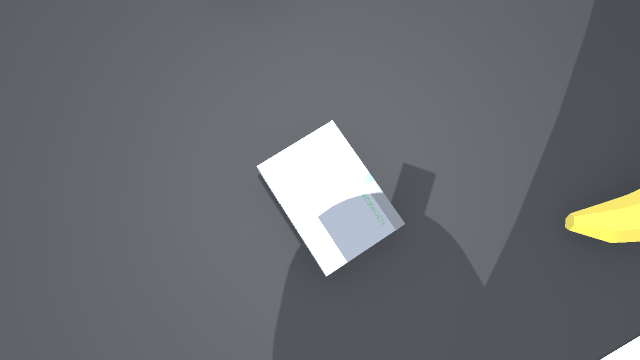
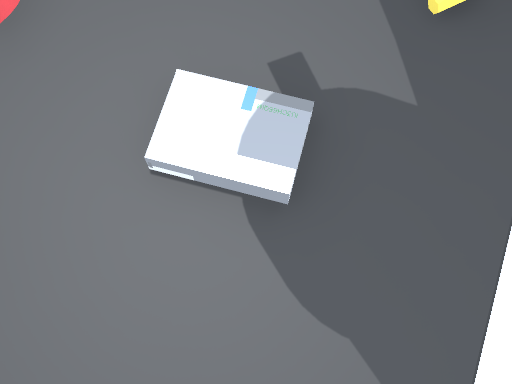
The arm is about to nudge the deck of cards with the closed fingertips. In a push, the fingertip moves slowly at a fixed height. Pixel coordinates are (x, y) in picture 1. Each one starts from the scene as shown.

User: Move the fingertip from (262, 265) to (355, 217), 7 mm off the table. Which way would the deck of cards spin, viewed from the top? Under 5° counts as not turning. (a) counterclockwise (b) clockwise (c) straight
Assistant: a

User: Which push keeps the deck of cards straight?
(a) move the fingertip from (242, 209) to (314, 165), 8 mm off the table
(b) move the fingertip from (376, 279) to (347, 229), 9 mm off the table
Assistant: (b)

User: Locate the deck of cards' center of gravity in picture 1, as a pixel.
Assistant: (329, 197)

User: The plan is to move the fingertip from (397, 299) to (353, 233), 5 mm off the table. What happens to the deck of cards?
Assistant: It slides along with almost no turn.

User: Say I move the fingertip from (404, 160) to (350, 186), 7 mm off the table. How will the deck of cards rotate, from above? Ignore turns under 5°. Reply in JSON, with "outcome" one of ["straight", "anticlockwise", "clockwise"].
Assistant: {"outcome": "straight"}

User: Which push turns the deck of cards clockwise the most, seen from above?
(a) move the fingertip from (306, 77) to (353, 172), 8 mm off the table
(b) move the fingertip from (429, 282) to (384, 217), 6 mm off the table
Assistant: (a)

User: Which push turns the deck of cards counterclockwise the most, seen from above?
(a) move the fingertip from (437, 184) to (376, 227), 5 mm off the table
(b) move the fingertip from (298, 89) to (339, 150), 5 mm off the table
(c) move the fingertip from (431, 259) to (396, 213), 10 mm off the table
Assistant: (c)
